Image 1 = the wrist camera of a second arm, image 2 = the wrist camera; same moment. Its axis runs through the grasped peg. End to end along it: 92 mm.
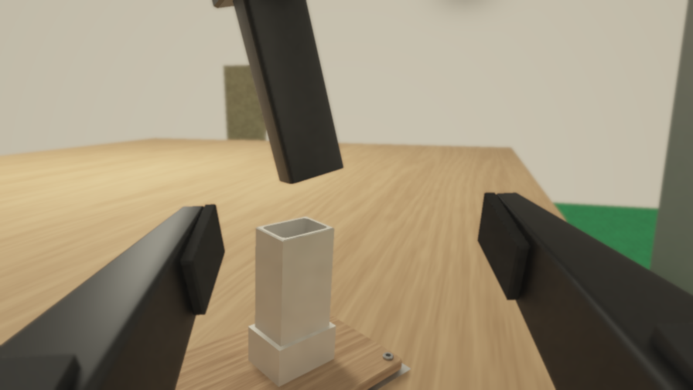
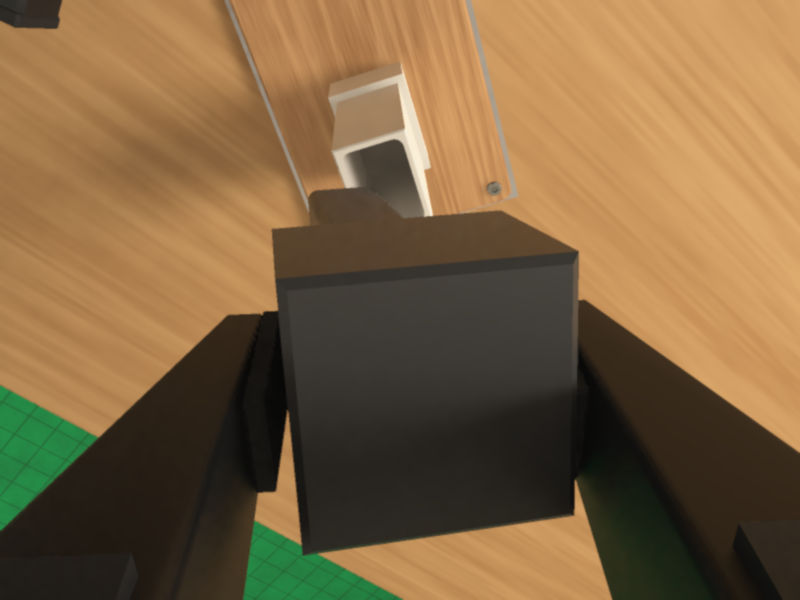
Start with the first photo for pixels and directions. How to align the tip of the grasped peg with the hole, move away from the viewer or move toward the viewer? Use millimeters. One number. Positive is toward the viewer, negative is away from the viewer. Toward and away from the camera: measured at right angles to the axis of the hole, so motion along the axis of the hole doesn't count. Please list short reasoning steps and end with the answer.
The first photo: tip at (311, 174), hole at (295, 227)
The second photo: tip at (345, 238), hole at (384, 188)
Let g be the gap along the axis, d the offset away from the first photo's camera, and s the offset to the right in the first photo
s ≈ 5.4 mm
In the first photo it looks 19.6 mm out along the axis: 0.94 g + 0.33 d - 0.01 s = 19.6
In the second photo it looks -9.1 mm across the axis (right is positive): 0.91 d - 0.42 s = -9.1
Solving: g = 23.5 mm, d = -7.5 mm
Final answer: -7.5

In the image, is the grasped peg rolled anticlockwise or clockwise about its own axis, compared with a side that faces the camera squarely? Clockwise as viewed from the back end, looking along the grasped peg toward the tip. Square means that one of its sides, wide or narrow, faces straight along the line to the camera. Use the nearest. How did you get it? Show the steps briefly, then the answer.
Across its tip, its midline runs from (284, 182) to (337, 166)
Square to the camera, that would run from (282, 181) to (340, 167)
So it's rolled about 21° anticlockwise
Final answer: anticlockwise

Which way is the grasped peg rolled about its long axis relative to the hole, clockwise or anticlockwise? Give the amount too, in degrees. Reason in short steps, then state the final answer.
Across its tip, its midline runs from (284, 182) to (337, 166)
Matched to the hole, that would run from (288, 183) to (332, 166)
So it's rolled about 16° clockwise
Final answer: 16 deg clockwise

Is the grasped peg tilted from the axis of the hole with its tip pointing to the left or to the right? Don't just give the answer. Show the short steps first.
Tip at (311, 174)
50 mm back along its center line: (277, 34)
If it were straight, that would be at (316, 30)
The difference has a component of 39.5 px to the left
At about 2.96 px/mm, that's 39.5 / 2.96 = 13.3 mm
Its back end leans asin(13.3 / 50) = 15° that way, so its tip points to the right
Final answer: right

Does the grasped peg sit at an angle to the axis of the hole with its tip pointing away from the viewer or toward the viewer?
toward

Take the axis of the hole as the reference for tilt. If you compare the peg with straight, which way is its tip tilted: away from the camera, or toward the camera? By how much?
Toward the camera, 2 degrees
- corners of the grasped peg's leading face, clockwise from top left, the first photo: (277, 180), (328, 165), (346, 167), (291, 184)
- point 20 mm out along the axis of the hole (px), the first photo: (296, 178)
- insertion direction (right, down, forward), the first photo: [-0.06, 0.96, 0.26]
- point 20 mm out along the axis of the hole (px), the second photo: (386, 221)
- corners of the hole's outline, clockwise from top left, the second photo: (339, 155), (401, 136), (427, 219), (368, 236)
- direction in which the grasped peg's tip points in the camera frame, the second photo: [-0.17, -0.27, 0.95]
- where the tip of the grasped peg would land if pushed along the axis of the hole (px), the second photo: (347, 197)
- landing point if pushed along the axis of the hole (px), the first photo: (309, 234)

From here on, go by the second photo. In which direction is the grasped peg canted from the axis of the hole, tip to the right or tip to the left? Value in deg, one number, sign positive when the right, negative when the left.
-7

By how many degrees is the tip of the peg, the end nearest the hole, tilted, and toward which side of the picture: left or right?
7° to the left
